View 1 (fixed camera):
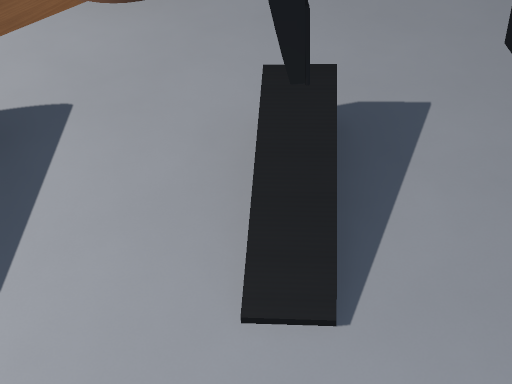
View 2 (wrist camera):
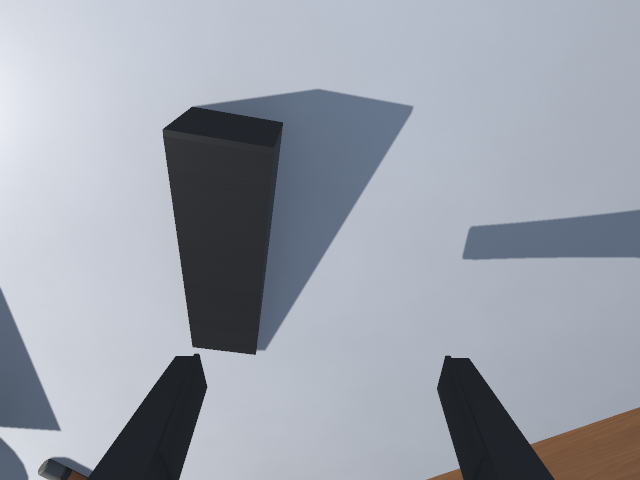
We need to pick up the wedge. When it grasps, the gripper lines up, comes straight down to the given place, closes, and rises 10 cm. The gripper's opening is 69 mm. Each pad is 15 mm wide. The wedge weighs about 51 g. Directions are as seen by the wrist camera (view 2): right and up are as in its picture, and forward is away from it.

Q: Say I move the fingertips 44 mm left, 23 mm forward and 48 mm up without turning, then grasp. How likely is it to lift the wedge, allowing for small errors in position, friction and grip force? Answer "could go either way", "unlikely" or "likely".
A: likely
